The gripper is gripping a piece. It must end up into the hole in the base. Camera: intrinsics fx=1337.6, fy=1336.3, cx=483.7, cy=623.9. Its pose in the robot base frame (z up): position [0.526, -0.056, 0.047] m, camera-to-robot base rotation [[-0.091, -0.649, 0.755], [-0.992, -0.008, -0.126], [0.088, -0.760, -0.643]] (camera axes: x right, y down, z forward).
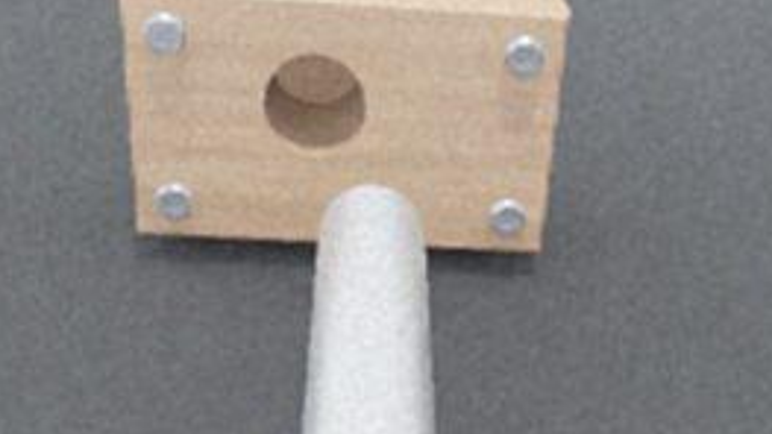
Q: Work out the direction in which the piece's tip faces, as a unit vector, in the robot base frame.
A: [1.00, -0.03, -0.01]

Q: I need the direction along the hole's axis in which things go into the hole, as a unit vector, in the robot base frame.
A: [1.00, 0.00, 0.00]

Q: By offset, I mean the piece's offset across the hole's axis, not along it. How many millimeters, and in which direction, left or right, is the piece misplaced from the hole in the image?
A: 6.9 mm, right

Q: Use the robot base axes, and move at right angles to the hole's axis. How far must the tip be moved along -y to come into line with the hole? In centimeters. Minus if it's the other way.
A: -0.70

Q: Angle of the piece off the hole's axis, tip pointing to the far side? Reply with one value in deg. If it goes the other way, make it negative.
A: 1

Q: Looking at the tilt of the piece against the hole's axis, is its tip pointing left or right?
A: Right

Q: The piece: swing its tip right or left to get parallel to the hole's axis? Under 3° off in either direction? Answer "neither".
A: neither

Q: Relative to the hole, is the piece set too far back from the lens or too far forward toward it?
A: Too far back from the lens, 3.3 mm.

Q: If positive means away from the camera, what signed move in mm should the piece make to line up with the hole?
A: -3.3 mm
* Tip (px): (371, 236)
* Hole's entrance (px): (315, 106)
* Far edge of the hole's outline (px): (316, 156)
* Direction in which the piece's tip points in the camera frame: [-0.06, -0.64, 0.77]
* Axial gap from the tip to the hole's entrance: 3.33 cm
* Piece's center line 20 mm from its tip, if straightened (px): (376, 317)
